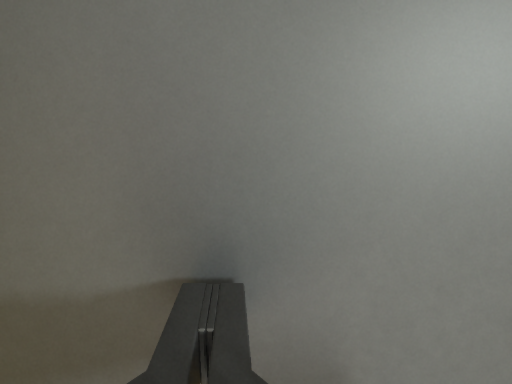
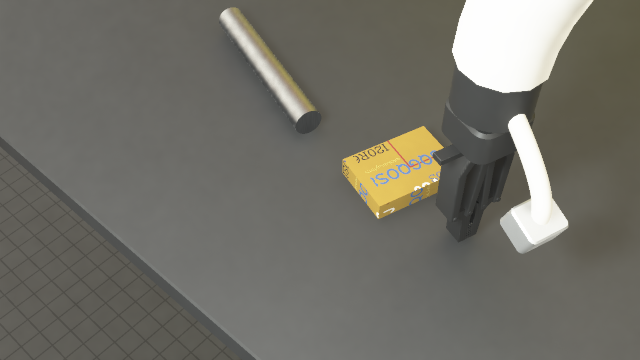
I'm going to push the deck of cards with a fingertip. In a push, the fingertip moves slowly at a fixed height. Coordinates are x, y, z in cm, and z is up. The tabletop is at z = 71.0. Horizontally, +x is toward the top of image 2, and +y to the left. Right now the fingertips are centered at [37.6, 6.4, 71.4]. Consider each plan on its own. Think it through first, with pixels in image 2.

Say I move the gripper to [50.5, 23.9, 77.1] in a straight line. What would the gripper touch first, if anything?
Path of the gripper's tip: [461, 230] to [267, 86]
Height above the table: 0.4 cm to 6.1 cm
After 4.6 cm, a finger hits the deck of cards at [410, 193].
Answer: The deck of cards

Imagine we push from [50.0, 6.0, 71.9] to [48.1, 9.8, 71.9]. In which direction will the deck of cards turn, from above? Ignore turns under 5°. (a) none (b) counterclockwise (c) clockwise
Center of mass: [401, 170]
Path: [448, 128] to [413, 142]
Looking along the push, its line passes 2.7 cm right of the center of mass.
Pushing on the right turns it counterclockwise.
Answer: b

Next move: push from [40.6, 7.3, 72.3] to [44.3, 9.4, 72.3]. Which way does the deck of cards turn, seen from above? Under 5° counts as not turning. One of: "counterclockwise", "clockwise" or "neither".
Center of mass: [401, 170]
Path: [447, 198] to [421, 168]
Looking along the push, its line passes 1.5 cm right of the center of mass.
Pushing on the right turns it counterclockwise.
Answer: counterclockwise

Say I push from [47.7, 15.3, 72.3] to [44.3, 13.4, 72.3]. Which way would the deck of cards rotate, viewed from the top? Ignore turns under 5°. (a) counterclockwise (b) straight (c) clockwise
Center of mass: [401, 170]
Path: [357, 142] to [379, 168]
Looking along the push, its line passes 2.0 cm right of the center of mass.
Pushing on the right turns it counterclockwise.
Answer: a

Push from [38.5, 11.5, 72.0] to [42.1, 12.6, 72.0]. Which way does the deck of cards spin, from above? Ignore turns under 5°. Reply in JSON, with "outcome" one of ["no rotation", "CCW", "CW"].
Center of mass: [401, 170]
Path: [403, 218] to [388, 188]
Looking along the push, its line passes 2.0 cm left of the center of mass.
Pushing on the left turns it clockwise.
Answer: {"outcome": "CW"}

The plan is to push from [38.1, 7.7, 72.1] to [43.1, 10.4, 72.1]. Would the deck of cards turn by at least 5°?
Center of mass: [401, 170]
Path: [446, 222] to [410, 179]
The line of the push goes through the center of mass.
That leaves almost no lever to turn it.
Answer: No
